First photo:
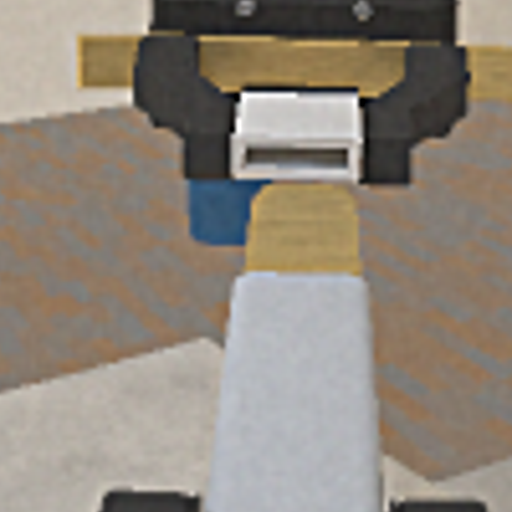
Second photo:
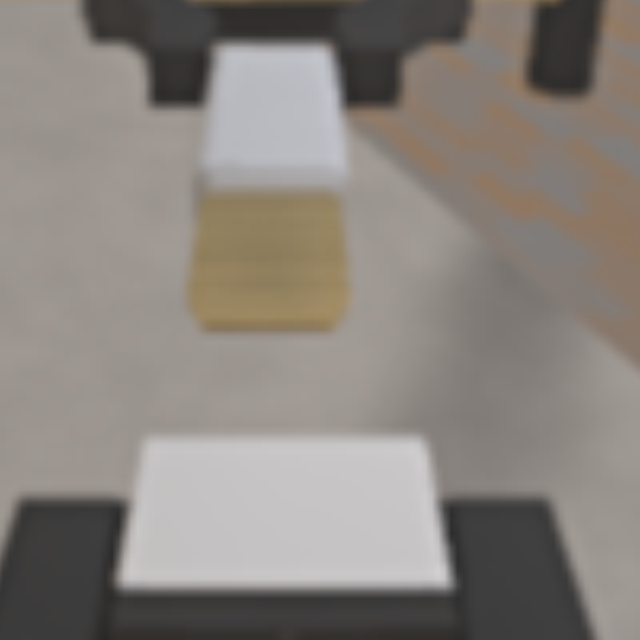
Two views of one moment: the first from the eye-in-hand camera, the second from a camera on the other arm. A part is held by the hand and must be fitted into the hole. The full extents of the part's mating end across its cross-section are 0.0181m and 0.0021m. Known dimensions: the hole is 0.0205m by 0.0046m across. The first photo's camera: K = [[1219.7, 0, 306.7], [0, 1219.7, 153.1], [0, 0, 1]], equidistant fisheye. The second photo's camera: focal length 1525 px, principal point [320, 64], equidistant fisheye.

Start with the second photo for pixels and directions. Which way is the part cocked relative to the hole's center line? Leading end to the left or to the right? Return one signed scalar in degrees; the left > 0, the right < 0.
0
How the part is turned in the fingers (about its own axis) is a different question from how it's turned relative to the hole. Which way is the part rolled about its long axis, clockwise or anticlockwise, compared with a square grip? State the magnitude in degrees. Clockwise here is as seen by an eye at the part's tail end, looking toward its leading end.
0°
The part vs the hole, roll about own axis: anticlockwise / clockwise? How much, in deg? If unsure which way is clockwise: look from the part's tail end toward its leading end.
0°
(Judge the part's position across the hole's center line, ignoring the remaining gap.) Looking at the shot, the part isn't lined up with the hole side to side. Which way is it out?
Left
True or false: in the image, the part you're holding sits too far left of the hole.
True
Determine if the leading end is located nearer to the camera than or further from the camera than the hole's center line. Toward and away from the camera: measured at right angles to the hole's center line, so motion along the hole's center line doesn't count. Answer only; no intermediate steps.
nearer
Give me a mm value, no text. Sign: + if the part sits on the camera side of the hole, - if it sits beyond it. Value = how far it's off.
4.7
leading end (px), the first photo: [304, 187]
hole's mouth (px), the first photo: [297, 158]
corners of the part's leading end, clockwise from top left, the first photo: [266, 183], [342, 185], [342, 191], [266, 188]
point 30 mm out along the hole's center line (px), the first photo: [294, 225]
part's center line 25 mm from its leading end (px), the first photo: [302, 251]
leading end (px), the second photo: [267, 329]
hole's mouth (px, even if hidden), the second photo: [283, 483]
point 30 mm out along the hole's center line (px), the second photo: [283, 345]
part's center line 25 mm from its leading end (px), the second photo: [269, 243]
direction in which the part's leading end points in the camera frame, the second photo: [0.02, 0.25, -0.97]
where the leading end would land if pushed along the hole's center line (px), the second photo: [265, 438]
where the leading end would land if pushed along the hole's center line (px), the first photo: [306, 136]
